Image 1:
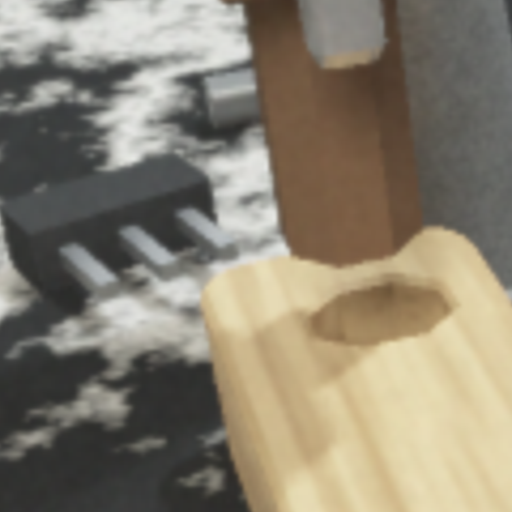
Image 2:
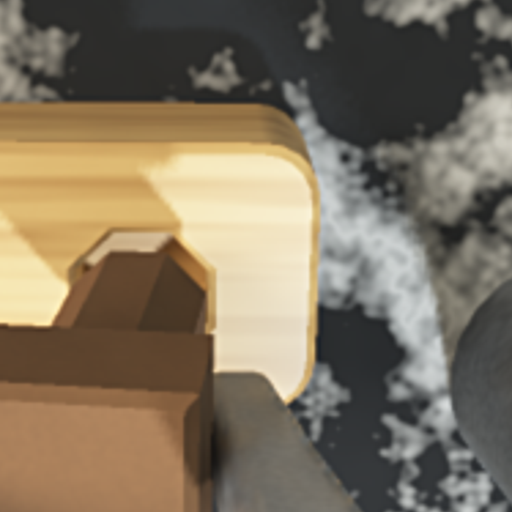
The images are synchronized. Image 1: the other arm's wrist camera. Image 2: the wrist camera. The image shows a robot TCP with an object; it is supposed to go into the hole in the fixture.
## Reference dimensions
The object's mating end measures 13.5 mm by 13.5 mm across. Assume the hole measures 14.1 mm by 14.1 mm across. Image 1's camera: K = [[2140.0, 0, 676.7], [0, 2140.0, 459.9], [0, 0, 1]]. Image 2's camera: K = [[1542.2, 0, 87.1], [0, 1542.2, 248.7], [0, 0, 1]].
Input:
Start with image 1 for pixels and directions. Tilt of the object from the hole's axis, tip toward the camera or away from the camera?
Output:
Away
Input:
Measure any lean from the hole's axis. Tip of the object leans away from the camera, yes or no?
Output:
Yes
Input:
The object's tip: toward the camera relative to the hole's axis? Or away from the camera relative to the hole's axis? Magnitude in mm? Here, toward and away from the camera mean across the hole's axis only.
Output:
Toward, 0.4 mm
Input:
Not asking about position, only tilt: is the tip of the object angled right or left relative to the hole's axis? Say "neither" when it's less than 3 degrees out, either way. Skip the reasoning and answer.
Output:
neither
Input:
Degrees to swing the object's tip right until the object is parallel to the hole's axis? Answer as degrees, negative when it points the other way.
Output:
1
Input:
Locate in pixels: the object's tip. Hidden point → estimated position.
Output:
(351, 229)
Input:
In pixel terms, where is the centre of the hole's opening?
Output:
(378, 308)
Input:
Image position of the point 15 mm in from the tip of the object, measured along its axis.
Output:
(332, 95)
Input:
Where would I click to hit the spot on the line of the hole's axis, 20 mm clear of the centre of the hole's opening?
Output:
(350, 127)
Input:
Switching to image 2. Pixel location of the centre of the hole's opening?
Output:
(141, 298)
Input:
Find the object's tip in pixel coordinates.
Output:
(138, 315)
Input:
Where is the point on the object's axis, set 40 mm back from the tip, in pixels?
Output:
(66, 496)
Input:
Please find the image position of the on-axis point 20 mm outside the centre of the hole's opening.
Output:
(137, 370)
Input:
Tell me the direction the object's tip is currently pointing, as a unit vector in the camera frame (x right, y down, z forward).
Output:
[0.17, -0.30, 0.94]
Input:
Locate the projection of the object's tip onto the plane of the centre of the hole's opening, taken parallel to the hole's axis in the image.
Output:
(140, 285)
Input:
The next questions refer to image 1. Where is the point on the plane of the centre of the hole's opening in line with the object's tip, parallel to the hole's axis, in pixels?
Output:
(364, 312)
